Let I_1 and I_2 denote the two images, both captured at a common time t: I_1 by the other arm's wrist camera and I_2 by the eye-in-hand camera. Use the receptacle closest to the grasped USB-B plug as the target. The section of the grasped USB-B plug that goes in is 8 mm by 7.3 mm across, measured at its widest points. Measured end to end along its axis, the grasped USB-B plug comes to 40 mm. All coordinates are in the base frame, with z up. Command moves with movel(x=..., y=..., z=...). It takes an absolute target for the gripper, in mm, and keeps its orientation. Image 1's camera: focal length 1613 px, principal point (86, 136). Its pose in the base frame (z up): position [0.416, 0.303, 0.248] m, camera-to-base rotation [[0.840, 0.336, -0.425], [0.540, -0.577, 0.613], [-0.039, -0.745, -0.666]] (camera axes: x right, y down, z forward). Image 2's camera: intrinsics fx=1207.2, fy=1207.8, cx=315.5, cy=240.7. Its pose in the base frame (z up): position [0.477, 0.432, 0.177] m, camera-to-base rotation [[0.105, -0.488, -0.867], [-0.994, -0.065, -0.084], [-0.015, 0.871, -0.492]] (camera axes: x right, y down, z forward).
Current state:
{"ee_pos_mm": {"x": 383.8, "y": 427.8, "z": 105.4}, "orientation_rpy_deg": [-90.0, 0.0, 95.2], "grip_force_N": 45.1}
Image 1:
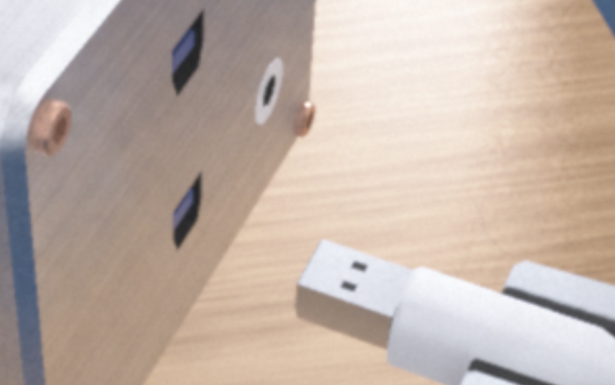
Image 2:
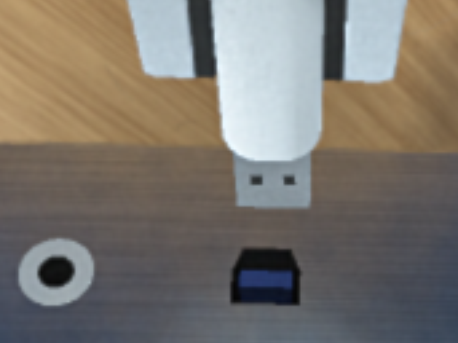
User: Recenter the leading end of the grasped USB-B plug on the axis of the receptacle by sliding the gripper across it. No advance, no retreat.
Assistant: movel(x=383.7, y=429.0, z=108.9)
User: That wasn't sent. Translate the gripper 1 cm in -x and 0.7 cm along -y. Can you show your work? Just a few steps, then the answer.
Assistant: Now at {"x": 383.8, "y": 427.8, "z": 105.4}
Move by {"x": -10.0, "y": -7.0, "z": 0.0}
x: 383.8 - 10.0 = 373.8
y: 427.8 - 7.0 = 420.8
z: 105.4 + 0.0 = 105.4
So: movel(x=373.8, y=420.8, z=105.4)
